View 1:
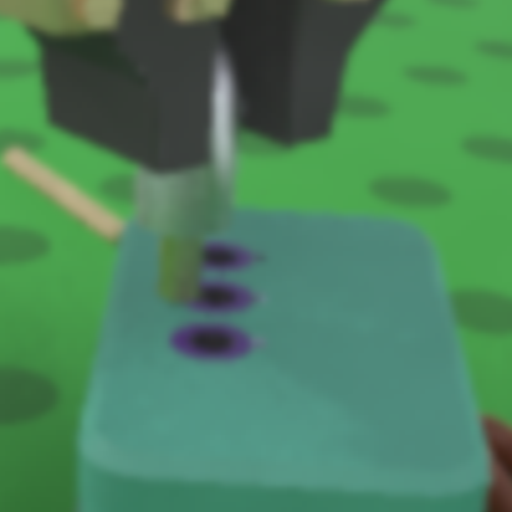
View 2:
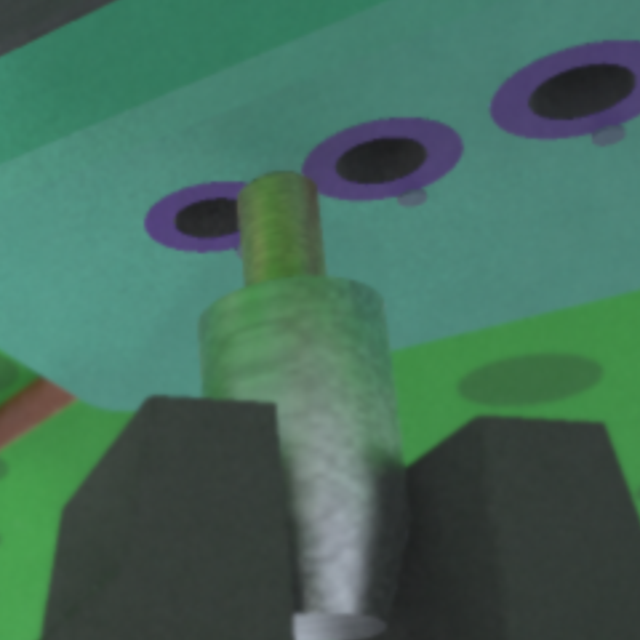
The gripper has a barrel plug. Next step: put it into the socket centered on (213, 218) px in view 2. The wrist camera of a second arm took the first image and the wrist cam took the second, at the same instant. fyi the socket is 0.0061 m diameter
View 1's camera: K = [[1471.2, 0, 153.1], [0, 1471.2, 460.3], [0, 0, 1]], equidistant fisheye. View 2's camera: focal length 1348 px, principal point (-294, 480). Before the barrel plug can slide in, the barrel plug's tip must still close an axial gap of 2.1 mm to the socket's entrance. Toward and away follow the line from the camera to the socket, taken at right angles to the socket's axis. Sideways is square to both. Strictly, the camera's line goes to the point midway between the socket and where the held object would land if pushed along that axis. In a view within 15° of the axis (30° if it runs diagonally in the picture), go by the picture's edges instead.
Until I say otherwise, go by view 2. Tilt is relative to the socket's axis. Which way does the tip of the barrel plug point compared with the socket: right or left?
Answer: Left
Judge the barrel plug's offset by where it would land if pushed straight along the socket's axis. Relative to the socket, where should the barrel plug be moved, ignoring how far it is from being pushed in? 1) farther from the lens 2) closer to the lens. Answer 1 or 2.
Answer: 1
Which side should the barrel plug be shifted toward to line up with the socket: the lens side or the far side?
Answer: the far side
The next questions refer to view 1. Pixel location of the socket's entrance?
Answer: (211, 341)
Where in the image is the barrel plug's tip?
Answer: (177, 298)
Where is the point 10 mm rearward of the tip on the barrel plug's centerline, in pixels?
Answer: (183, 226)
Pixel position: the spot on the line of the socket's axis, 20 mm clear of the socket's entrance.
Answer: (220, 191)
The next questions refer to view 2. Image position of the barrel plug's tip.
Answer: (275, 184)
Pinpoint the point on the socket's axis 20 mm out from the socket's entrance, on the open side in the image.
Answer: (223, 448)
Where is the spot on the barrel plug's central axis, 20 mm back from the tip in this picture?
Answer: (299, 435)
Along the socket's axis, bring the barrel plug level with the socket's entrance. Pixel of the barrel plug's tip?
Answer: (274, 160)
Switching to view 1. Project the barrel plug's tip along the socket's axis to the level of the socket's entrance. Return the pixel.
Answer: (177, 313)
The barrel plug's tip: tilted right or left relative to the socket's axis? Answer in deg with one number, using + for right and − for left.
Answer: -1.3
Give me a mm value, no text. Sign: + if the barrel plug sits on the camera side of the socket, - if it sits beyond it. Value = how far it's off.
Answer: -7.2
